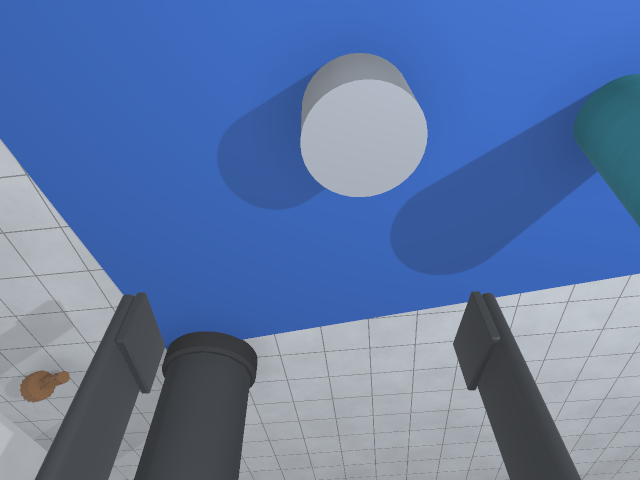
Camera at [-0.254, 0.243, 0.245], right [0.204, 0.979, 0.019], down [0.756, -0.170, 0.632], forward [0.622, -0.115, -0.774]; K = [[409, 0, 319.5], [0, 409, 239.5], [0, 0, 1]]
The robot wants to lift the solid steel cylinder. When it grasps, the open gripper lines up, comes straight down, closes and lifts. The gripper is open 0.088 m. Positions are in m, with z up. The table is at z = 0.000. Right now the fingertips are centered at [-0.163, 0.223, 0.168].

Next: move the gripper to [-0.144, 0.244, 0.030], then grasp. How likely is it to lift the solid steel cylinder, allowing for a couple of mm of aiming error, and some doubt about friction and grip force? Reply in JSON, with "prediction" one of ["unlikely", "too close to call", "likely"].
{"prediction": "likely"}

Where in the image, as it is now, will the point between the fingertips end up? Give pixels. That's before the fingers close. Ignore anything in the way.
[353, 147]

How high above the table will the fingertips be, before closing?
0.030 m

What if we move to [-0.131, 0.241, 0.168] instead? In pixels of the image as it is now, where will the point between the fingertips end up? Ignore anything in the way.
[384, 373]

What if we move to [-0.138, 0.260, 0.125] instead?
[416, 263]
